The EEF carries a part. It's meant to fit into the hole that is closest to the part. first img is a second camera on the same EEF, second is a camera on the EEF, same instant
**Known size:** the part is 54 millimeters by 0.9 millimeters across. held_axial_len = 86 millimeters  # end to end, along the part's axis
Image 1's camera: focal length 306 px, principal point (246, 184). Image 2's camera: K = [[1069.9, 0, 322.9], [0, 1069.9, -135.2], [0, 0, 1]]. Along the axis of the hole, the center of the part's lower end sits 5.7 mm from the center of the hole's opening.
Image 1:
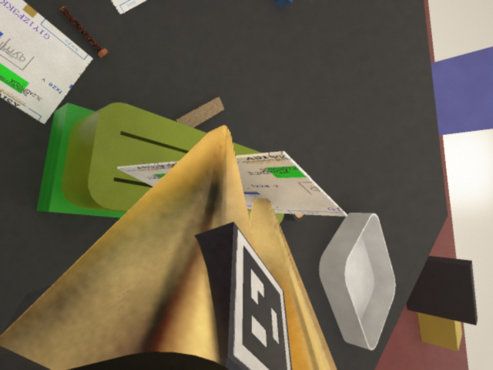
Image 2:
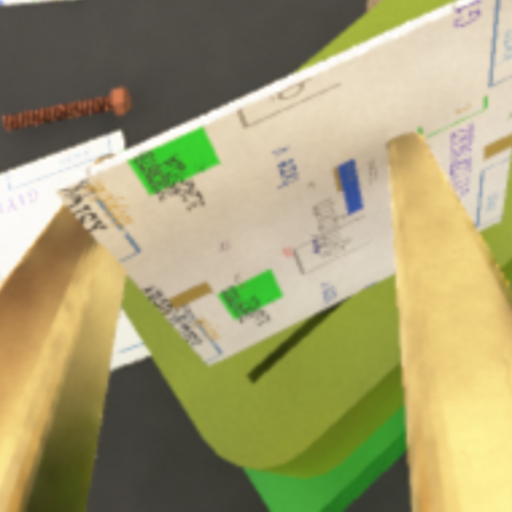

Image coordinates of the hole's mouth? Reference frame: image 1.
(164, 188)

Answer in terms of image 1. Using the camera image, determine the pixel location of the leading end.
(162, 190)

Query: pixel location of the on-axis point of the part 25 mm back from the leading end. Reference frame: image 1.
(197, 190)

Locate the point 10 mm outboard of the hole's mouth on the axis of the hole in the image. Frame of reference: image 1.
(175, 187)

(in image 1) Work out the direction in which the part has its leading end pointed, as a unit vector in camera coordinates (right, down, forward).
[-0.79, 0.01, 0.61]

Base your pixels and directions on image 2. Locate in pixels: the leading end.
(357, 289)

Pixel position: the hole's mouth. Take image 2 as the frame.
(373, 268)

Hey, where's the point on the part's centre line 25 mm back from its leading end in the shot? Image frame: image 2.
(347, 246)

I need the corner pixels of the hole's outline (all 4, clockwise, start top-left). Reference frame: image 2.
(248, 373), (484, 161), (491, 169), (254, 382)

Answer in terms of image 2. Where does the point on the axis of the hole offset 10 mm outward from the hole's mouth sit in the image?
(365, 256)

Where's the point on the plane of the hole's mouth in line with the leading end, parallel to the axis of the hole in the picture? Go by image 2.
(362, 295)

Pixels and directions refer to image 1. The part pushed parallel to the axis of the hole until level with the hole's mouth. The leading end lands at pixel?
(157, 190)

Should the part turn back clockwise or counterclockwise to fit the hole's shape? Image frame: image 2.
counterclockwise

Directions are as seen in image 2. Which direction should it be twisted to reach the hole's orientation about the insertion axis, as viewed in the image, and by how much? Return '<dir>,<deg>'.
counterclockwise,14

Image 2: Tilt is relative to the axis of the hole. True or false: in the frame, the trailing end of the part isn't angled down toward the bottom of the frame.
True

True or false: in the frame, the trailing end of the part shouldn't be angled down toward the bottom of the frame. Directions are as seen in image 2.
False

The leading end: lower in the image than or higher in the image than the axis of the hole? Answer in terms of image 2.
lower

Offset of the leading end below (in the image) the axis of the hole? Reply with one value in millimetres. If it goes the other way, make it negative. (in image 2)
+4

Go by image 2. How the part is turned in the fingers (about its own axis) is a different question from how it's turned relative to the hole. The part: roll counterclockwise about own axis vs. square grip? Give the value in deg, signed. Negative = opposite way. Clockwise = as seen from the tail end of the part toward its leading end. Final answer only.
+22

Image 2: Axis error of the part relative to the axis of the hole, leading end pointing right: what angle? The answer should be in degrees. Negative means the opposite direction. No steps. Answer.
-5

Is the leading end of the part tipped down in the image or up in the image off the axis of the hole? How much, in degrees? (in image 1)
1 deg up

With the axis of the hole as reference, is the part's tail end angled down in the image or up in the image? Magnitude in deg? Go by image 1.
1 deg down
